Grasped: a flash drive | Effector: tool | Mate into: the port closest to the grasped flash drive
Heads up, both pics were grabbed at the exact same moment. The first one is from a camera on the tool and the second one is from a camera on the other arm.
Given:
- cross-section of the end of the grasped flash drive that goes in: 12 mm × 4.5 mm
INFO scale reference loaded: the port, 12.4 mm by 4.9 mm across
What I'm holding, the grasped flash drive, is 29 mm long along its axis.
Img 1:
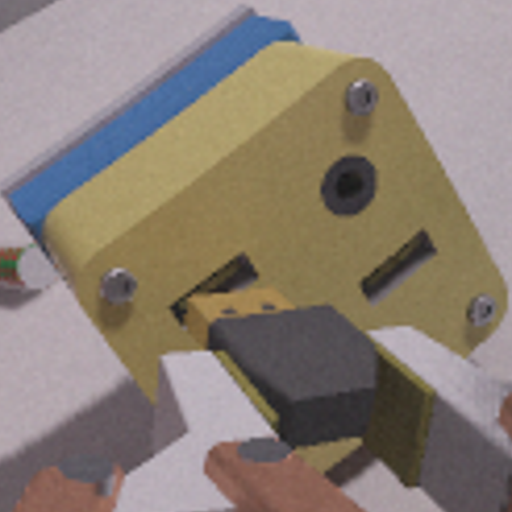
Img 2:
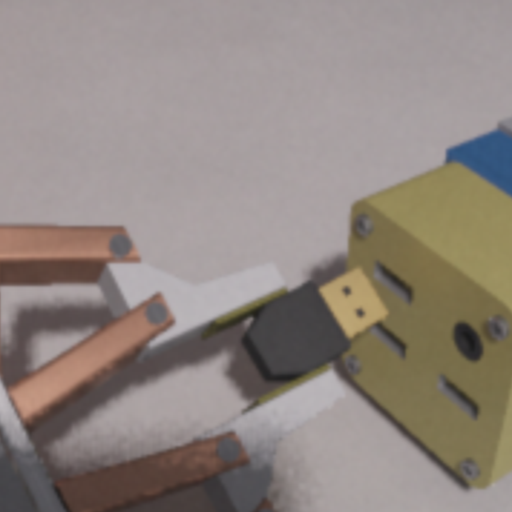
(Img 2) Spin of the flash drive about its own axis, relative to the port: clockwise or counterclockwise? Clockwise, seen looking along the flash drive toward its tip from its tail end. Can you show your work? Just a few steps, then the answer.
Across its tip, its midline runs from (356, 268) to (386, 317)
Matched to the port, that would run from (353, 278) to (389, 308)
So it's rolled about 35° clockwise
=> Clockwise
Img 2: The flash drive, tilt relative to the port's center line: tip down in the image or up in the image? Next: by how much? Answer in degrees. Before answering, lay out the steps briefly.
Tip at (371, 292)
20 mm back along its center line: (294, 336)
If it were straight, that would be at (294, 328)
The difference has a component of 6.8 px down in the image
At about 4.96 px/mm, that's 6.8 / 4.96 = 1.4 mm
Its tail end leans asin(1.4 / 20) = 4° that way, so its tip points up in the image
=> Up, 4°
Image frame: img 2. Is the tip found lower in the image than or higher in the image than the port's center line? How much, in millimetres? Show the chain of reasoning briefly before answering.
Tip at (371, 292), port at (393, 282)
Gap along the axis ≈ 6.0 mm
Pushed straight in, it lands at (393, 282)
Its miss has a component of 0.0 px up in the image
Scale that way ≈ 4.7 px/mm
Offset = 0.0 / 4.7 = 0.0 mm
=> 0.0 mm
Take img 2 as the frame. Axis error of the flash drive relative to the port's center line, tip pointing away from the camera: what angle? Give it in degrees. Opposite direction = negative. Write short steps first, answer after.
Tip at (371, 292)
20 mm back along its center line: (294, 336)
If it were straight, that would be at (294, 328)
The difference has a component of 4.0 px away from the camera
At about 2.27 px/mm, that's 4.0 / 2.27 = 1.8 mm
Its tail end leans asin(1.8 / 20) = 5° that way, so its tip points towards the camera
=> -5
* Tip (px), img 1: (229, 306)
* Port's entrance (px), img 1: (214, 292)
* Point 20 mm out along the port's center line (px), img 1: (268, 345)
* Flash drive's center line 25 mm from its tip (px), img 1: (314, 399)
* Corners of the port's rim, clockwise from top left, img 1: (167, 306), (243, 250), (260, 277), (185, 332)
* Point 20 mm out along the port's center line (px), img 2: (318, 317)
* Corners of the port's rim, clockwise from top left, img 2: (375, 258), (413, 288), (411, 306), (373, 276)
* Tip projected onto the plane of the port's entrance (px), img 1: (214, 292)
